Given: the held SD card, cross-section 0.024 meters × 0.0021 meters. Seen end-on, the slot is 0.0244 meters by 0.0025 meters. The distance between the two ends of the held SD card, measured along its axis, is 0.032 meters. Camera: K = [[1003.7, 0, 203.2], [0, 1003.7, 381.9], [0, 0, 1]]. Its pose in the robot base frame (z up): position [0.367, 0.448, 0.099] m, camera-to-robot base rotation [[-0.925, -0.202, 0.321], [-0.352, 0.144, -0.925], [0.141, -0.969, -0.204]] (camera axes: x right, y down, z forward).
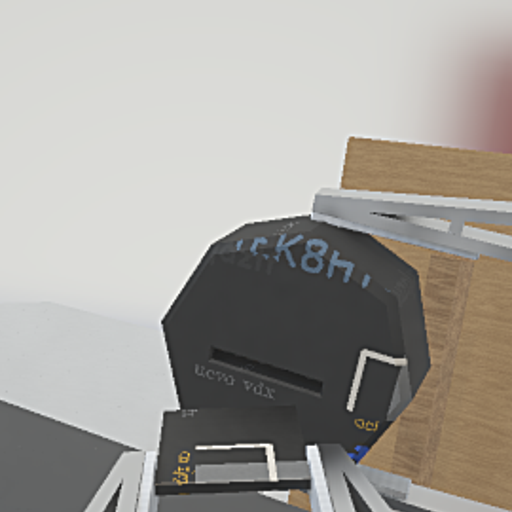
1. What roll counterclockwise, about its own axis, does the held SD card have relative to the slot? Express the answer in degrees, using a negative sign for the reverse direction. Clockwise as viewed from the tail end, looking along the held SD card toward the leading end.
13.5
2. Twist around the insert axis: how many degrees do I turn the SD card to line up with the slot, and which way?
13.5°, clockwise
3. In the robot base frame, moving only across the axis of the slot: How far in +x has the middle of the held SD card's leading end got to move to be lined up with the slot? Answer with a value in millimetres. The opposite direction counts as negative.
2.2
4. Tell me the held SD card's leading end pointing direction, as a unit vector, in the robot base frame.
[0.36, -0.92, 0.12]
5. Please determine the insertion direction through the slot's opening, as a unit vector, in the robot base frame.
[0.00, -0.98, 0.20]
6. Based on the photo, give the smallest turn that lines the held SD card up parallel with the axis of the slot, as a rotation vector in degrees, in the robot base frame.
[-4, -4, -21]
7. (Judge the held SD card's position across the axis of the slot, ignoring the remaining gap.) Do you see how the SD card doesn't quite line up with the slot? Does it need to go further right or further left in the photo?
It needs to go further left.
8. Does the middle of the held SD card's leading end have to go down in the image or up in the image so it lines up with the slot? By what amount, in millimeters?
1.9 mm down
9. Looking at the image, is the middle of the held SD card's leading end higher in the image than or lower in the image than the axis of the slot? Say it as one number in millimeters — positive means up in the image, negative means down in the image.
1.9
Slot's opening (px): (265, 371)
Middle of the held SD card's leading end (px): (229, 412)
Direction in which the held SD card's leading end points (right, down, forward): [0.01, -0.32, 0.95]
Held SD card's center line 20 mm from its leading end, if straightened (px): (187, 456)
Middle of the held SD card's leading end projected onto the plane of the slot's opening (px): (276, 364)
